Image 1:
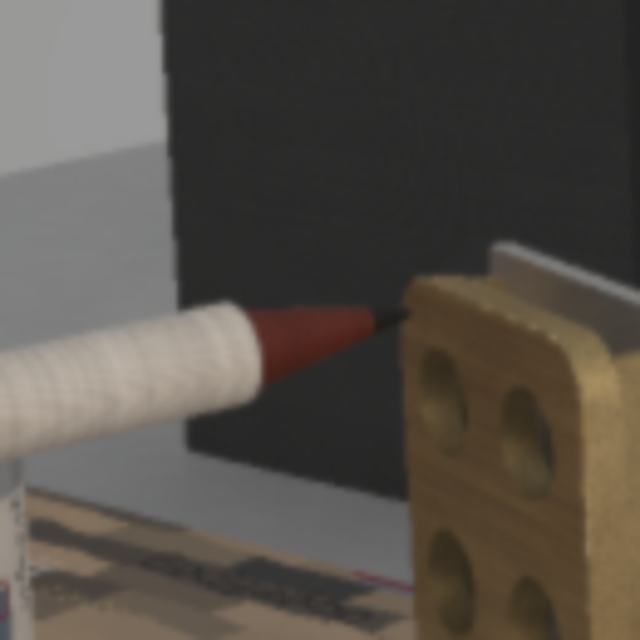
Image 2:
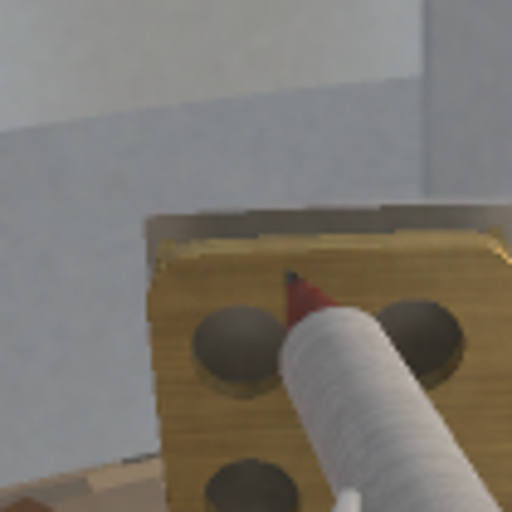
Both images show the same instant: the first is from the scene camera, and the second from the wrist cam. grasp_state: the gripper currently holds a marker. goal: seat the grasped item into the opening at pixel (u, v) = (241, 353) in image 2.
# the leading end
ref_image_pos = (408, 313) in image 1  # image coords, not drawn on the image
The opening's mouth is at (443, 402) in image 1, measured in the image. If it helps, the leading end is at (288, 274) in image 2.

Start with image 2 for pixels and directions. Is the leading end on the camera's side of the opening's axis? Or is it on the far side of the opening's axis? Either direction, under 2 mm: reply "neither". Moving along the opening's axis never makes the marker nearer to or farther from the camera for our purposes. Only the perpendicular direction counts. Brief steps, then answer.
Image 2: leading end at (288, 274), opening at (241, 353)
Image 1: leading end at (408, 313), opening at (443, 402)
Let g be the gap along the axis, d the offset away from image 2's camera, and s the offset to the right in image 2
s ≈ 8.5 mm
In image 2 it looks -15.9 mm out along the axis: 0.41 g + 0.91 d - 0.04 s = -15.9
In image 1 it looks 3.7 mm out along the axis: 0.92 g + 0.15 d - 0.37 s = 3.7
Solving: g = 11.0 mm, d = -22.1 mm
=> camera's side
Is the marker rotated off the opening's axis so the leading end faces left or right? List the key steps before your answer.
Leading end at (288, 274)
50 mm back along its center line: (350, 387)
If it were straight, that would be at (286, 387)
The difference has a component of 63.8 px right
At about 6.39 px/mm, that's 63.8 / 6.39 = 10.0 mm
Its tail end leans asin(10.0 / 50) = 12° that way, so its leading end points left
=> left
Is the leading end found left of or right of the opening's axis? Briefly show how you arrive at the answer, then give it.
Leading end at (288, 274), opening at (241, 353)
Gap along the axis ≈ 11.0 mm
Pushed straight in, it lands at (289, 255)
Its miss has a component of 41.8 px right
Scale that way ≈ 4.92 px/mm
Offset = 41.8 / 4.92 = 8.5 mm
=> right
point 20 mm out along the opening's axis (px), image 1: (346, 417)
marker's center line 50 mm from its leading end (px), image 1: (179, 365)
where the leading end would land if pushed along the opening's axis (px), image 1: (462, 305)
